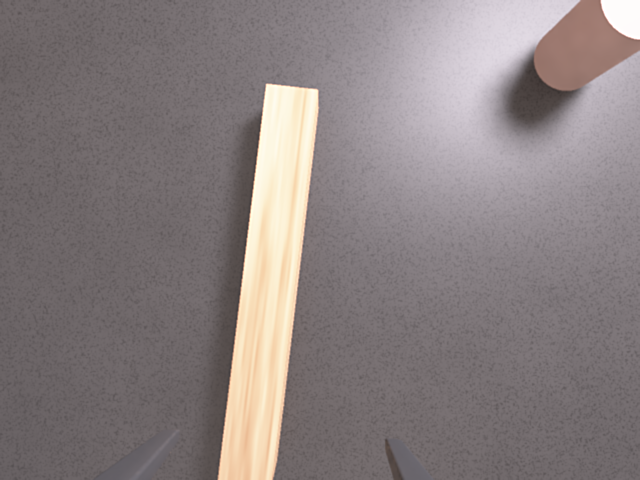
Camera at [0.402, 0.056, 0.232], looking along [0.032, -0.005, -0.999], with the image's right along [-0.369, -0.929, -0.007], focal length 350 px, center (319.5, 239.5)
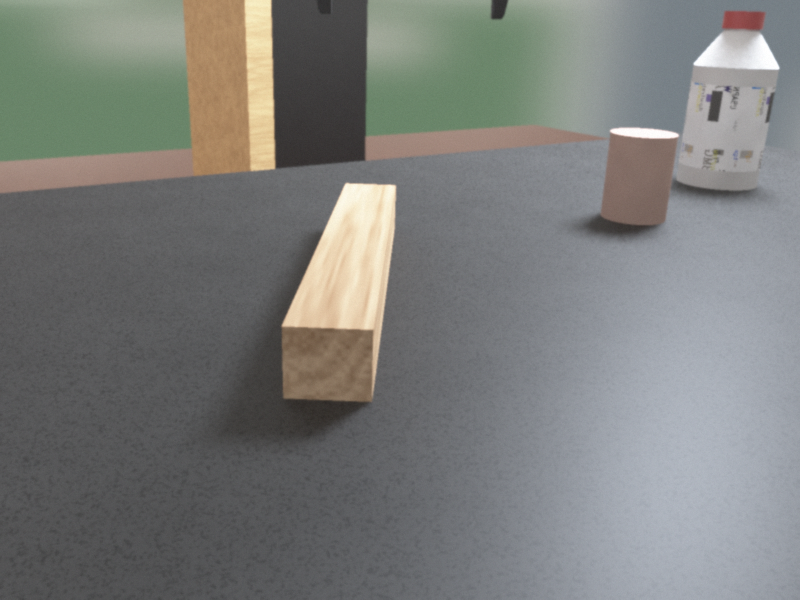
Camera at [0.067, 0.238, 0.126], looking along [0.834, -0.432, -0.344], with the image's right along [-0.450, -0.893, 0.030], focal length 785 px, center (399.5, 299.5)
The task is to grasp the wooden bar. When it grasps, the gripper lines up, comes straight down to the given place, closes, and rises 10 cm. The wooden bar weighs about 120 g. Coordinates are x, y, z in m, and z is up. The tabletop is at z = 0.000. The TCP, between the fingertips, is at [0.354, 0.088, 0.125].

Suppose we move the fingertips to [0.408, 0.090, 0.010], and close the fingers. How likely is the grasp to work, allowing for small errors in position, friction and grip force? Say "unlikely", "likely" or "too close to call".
likely
